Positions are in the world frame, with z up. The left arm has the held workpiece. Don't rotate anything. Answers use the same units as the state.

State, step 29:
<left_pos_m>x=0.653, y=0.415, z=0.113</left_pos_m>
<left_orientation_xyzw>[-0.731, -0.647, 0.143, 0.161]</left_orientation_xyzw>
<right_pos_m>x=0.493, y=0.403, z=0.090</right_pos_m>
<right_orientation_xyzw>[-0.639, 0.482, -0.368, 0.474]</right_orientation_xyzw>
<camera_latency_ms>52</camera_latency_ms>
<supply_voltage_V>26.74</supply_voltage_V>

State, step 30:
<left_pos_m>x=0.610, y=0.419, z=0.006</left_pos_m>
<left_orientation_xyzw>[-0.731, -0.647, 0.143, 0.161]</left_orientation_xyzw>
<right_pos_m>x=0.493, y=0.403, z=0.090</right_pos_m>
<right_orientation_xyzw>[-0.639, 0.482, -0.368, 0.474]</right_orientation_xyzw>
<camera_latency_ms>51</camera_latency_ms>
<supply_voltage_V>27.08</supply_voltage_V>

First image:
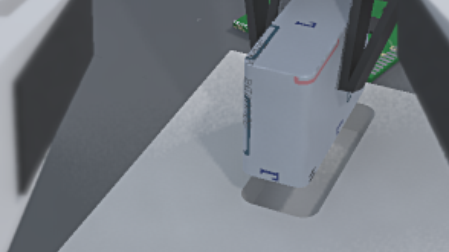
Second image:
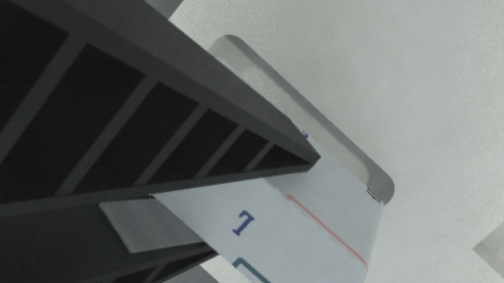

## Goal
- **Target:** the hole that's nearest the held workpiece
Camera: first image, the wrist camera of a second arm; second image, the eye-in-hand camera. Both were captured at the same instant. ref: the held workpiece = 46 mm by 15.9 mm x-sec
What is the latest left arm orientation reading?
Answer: [-0.731, -0.647, 0.143, 0.161]
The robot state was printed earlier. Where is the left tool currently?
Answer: x=0.610, y=0.419, z=0.006
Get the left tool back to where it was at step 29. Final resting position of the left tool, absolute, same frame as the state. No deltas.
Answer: x=0.653, y=0.415, z=0.113
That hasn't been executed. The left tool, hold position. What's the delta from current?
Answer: x=0.000, y=0.000, z=0.000
